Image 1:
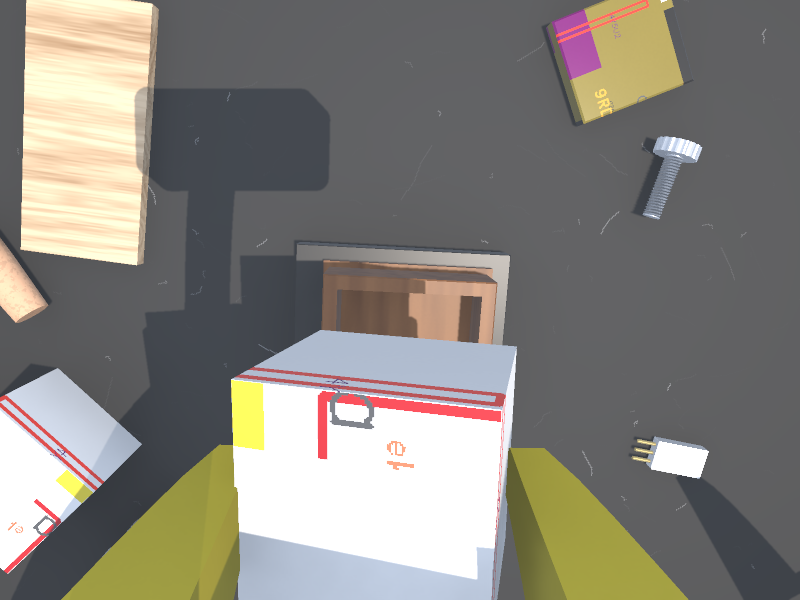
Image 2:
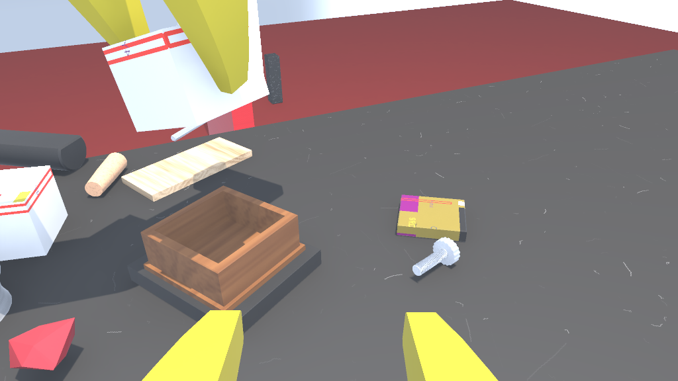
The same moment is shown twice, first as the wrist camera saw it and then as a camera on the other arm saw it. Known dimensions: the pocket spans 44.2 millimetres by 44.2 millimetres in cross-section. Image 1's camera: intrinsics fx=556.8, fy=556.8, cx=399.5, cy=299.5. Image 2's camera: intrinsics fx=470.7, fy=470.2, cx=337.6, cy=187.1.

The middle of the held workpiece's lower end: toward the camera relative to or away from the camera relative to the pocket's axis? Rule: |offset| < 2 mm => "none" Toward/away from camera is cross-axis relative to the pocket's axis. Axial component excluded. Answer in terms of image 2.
none
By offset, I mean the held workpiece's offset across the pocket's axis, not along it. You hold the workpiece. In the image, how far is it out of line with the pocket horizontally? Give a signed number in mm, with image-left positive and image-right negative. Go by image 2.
-0.8 mm
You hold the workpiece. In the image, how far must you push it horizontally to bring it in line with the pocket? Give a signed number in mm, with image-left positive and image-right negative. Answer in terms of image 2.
+0.8 mm
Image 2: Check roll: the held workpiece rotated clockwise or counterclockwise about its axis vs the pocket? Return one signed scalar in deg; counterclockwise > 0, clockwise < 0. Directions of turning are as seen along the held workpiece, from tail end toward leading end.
2
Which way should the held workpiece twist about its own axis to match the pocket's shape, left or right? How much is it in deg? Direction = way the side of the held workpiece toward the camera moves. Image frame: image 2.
2 degrees left
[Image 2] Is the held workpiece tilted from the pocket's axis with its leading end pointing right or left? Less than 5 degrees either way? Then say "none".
right
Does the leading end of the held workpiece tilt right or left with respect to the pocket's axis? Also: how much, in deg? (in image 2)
10 degrees right
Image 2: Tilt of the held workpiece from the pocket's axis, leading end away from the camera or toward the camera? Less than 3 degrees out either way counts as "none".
toward
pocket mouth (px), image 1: (405, 363)
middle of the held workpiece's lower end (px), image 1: (411, 432)
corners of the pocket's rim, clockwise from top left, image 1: (337, 289), (482, 296), (471, 432), (332, 427)
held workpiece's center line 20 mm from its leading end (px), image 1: (385, 476)
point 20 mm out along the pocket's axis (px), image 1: (408, 383)
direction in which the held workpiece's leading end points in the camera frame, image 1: [0.26, -0.16, 0.95]
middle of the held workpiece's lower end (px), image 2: (204, 112)
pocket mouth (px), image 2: (220, 222)
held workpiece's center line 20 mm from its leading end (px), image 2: (187, 66)
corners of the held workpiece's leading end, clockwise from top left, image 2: (137, 131), (209, 102), (269, 94), (197, 125)
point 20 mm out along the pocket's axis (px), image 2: (214, 187)
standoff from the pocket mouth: 0.0563 m
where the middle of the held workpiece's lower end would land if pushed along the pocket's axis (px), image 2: (222, 221)
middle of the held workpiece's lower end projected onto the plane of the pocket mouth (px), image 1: (404, 358)
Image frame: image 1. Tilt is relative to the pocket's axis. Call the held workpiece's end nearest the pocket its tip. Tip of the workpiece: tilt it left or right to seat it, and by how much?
Left by 16°
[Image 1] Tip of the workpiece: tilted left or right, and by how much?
Right by 16°
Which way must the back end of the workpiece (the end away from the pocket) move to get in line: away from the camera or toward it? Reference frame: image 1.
Away from the camera
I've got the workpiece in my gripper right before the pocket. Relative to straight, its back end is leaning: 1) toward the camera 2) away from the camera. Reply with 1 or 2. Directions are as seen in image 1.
1
